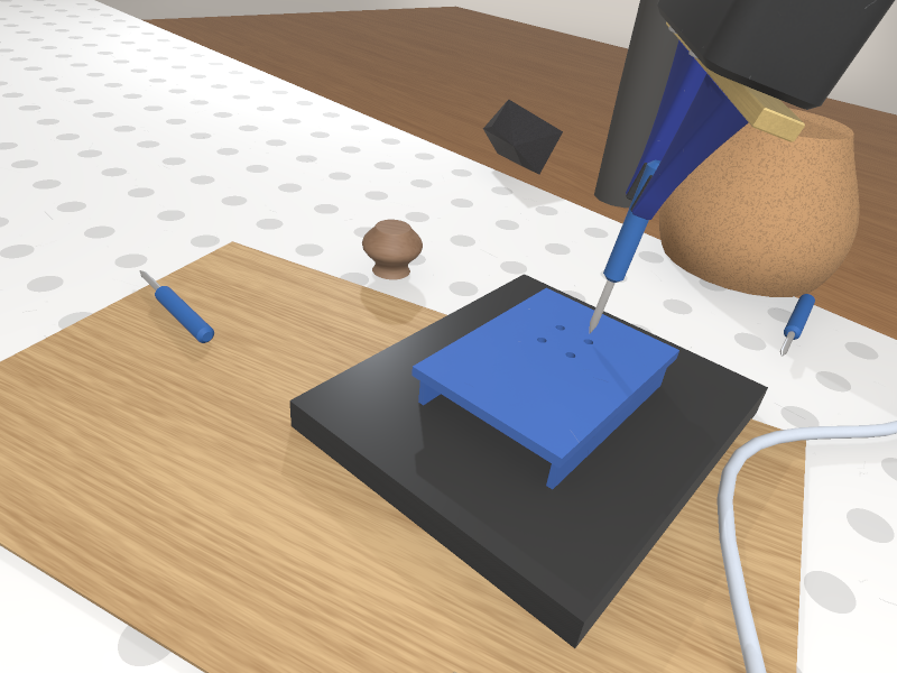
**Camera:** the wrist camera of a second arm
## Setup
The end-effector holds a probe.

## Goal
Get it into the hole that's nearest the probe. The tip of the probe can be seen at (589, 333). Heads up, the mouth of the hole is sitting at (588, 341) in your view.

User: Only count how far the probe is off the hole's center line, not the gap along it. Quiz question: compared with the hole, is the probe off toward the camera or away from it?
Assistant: Away from it

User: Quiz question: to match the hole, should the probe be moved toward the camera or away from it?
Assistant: Toward it

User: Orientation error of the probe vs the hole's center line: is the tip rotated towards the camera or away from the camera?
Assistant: towards

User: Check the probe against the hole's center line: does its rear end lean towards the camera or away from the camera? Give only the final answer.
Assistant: away
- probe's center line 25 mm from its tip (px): (608, 288)
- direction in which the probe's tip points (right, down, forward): [-0.22, 0.82, 0.53]
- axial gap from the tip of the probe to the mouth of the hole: 3.1 mm
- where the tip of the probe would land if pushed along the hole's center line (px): (588, 338)
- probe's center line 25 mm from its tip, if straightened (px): (601, 287)
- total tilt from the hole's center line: 8°
